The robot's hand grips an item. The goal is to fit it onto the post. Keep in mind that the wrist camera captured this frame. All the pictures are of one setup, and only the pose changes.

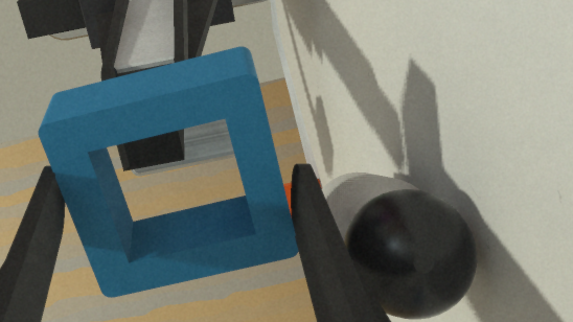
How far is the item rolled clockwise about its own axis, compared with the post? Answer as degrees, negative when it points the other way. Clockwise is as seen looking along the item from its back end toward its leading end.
-3.6
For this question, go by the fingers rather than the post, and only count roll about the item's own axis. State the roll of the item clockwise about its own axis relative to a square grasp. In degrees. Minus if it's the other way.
-14.8
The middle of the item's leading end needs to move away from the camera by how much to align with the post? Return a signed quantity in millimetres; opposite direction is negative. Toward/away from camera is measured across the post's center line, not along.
0.9
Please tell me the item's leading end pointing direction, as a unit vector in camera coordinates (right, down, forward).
[-0.02, -0.43, 0.90]

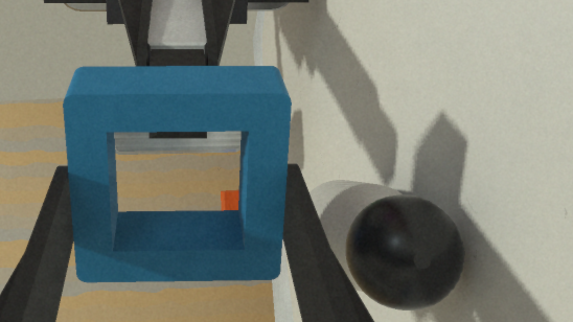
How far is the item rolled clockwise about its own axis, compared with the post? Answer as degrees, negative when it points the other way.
0.0
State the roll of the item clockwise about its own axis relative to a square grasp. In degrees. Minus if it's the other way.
0.0
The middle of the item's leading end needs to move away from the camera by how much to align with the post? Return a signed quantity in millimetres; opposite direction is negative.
0.0
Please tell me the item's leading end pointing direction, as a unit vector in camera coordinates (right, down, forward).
[-0.03, -0.41, 0.91]

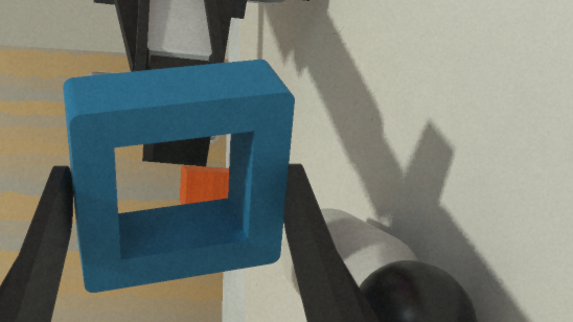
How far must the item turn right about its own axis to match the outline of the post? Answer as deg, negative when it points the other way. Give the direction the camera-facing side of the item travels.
7.0
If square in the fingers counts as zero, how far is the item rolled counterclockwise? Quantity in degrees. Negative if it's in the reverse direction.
-0.2
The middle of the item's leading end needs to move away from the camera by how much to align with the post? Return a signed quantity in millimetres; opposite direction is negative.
-0.8
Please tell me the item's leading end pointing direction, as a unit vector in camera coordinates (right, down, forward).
[-0.24, -0.49, 0.84]

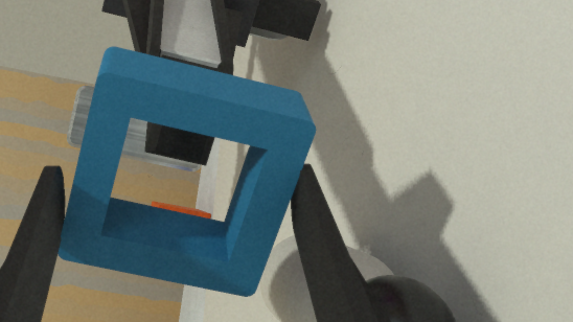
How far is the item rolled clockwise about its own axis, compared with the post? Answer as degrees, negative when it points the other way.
0.0
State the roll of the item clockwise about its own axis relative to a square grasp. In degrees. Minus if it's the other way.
14.9
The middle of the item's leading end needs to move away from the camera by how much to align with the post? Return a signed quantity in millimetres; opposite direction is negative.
-1.9
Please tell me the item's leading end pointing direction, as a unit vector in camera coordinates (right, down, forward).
[-0.03, -0.41, 0.91]

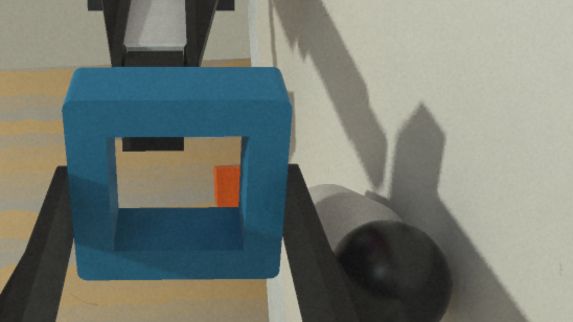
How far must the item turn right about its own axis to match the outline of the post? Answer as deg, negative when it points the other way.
0.0
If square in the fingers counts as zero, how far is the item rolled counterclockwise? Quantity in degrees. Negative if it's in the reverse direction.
0.0
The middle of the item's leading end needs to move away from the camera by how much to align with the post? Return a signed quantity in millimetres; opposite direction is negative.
0.0
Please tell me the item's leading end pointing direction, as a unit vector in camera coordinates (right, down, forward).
[-0.02, -0.47, 0.88]

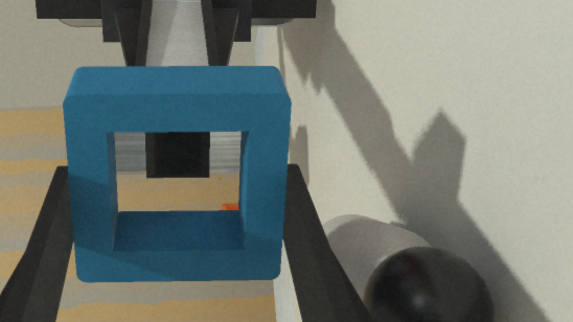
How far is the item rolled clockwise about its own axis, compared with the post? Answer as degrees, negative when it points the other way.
0.0
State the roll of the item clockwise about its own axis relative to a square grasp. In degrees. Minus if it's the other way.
0.0
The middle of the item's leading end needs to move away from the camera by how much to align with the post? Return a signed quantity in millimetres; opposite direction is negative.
1.9
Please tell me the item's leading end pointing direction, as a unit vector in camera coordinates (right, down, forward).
[-0.03, -0.41, 0.91]

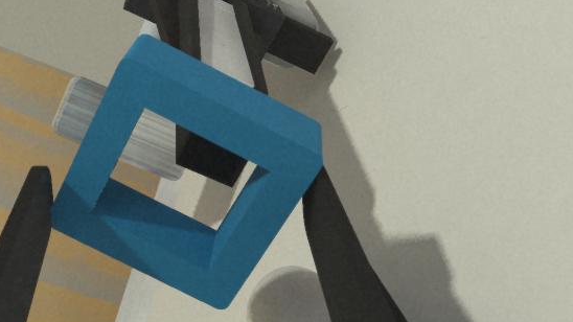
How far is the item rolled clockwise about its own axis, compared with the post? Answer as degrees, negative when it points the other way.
-0.2
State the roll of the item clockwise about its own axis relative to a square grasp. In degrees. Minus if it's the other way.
25.8
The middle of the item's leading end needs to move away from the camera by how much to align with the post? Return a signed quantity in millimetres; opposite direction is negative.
2.1
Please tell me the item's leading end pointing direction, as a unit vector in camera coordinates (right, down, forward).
[0.14, -0.40, 0.90]

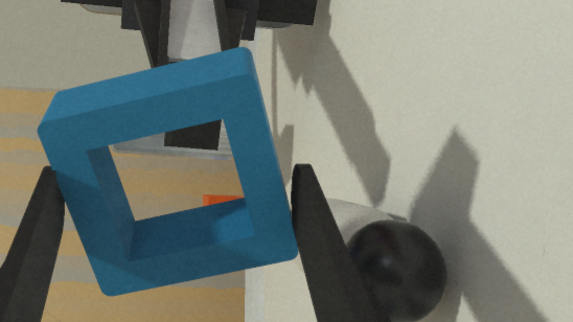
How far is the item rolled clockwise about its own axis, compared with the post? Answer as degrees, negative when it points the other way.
-20.7
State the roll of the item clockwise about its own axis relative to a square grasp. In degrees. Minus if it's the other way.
-15.2
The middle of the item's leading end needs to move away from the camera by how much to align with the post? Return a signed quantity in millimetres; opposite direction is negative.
7.7
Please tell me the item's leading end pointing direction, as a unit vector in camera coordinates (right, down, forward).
[0.02, -0.42, 0.91]
